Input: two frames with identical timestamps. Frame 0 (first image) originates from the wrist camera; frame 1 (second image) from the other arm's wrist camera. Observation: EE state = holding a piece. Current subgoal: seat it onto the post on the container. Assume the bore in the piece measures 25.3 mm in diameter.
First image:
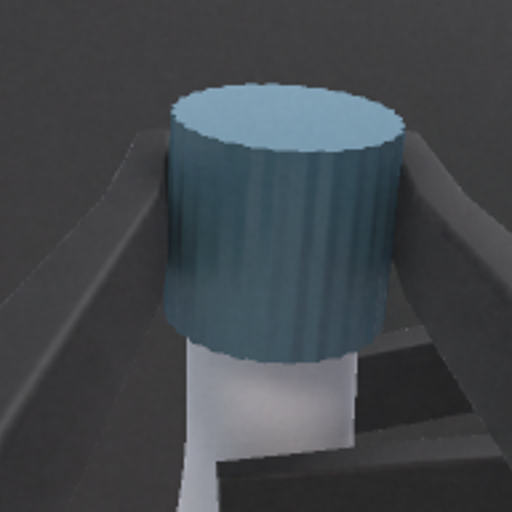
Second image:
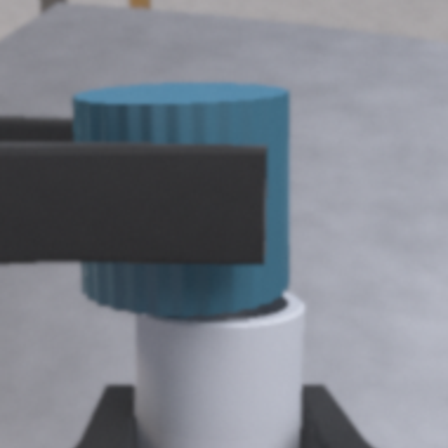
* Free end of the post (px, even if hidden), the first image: (273, 311)
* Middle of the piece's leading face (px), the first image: (274, 311)
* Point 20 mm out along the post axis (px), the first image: (276, 178)
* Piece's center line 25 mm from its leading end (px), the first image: (286, 138)
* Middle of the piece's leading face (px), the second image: (185, 284)
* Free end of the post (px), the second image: (219, 301)
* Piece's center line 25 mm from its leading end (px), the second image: (181, 114)
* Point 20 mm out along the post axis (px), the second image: (221, 165)
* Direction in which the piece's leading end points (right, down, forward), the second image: [0.03, 0.94, 0.35]
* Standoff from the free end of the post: 2.3 mm
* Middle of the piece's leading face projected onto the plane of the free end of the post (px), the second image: (185, 300)
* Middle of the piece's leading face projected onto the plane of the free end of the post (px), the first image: (273, 327)

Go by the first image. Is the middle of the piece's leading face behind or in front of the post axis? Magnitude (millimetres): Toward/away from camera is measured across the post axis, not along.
In front, 5.0 mm

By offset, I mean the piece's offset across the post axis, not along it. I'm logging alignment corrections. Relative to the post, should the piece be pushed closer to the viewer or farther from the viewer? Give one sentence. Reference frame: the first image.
It should be pushed farther from the viewer.

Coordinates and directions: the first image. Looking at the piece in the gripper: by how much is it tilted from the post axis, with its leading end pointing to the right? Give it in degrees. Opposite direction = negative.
-3

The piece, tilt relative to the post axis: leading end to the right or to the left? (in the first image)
Left

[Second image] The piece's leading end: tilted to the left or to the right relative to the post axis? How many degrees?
Right, 1°

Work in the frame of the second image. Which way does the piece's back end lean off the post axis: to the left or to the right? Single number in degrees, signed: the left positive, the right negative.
1

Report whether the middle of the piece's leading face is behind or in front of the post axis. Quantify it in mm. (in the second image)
Behind, 0.6 mm
